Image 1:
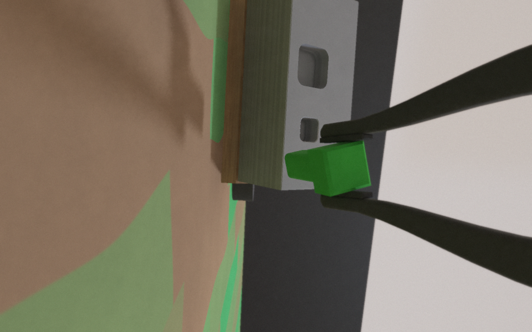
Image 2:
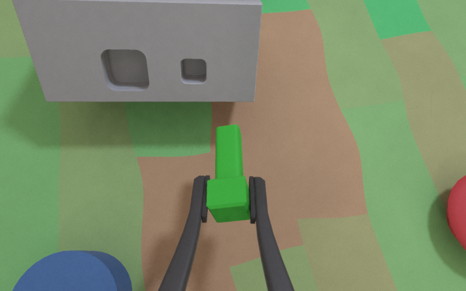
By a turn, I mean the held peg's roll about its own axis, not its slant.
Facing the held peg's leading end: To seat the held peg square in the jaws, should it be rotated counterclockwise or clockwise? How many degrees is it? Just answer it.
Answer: 12° counterclockwise

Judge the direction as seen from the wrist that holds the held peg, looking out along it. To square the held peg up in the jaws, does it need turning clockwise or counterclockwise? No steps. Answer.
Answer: clockwise

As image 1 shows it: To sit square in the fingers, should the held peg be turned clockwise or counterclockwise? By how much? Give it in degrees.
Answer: 12° clockwise
